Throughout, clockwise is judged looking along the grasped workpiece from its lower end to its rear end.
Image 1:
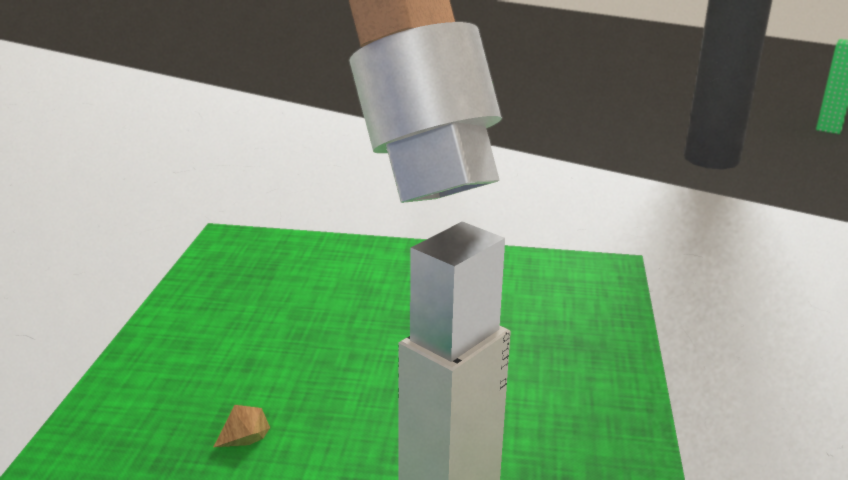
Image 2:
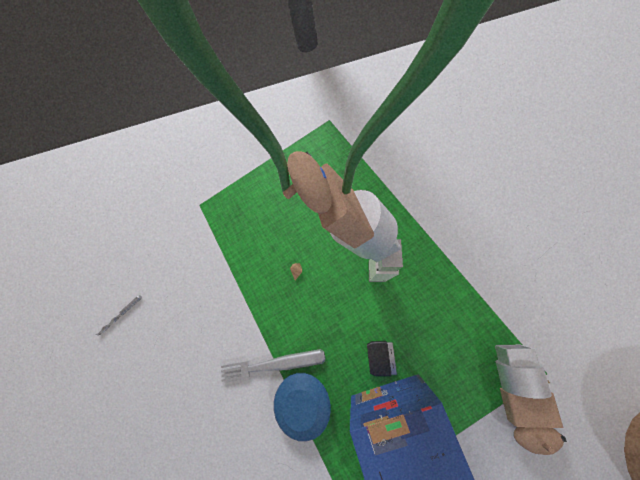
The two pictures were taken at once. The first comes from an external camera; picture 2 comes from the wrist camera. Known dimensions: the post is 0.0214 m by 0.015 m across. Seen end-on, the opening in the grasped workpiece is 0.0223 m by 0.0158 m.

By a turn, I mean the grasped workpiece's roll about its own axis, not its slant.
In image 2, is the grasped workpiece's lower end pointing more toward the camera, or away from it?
Away
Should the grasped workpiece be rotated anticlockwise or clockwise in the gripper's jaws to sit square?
Anticlockwise
